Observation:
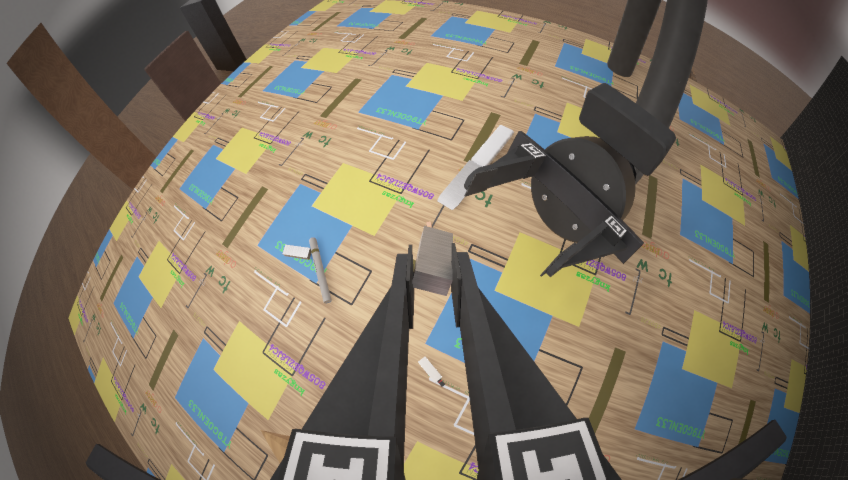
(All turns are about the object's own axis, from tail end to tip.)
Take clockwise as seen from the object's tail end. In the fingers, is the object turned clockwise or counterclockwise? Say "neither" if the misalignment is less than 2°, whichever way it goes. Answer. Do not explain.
Clockwise
